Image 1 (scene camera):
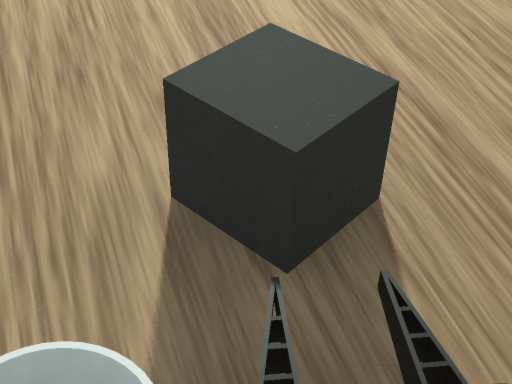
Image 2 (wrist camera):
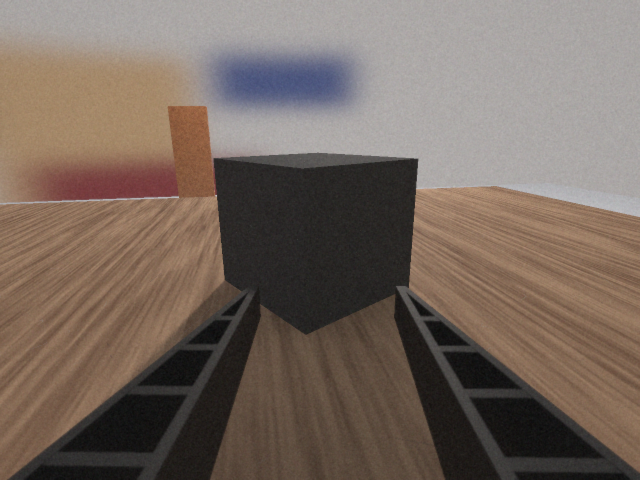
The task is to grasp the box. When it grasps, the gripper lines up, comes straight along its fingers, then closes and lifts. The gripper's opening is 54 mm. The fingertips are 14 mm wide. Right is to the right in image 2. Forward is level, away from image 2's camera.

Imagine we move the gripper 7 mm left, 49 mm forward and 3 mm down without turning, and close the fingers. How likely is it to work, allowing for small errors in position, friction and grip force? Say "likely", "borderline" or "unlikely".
unlikely

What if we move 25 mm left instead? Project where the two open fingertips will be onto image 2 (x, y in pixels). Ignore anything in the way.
(197, 301) and (332, 302)

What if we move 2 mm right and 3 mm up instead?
(265, 295) and (401, 295)

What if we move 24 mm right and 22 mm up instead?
(319, 249) and (462, 249)

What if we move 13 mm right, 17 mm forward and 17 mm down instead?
(295, 318) and (412, 318)

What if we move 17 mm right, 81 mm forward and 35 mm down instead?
(310, 292) and (393, 293)

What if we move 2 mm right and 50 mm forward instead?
(279, 258) and (380, 258)

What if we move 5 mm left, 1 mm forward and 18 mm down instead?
(251, 339) and (381, 340)
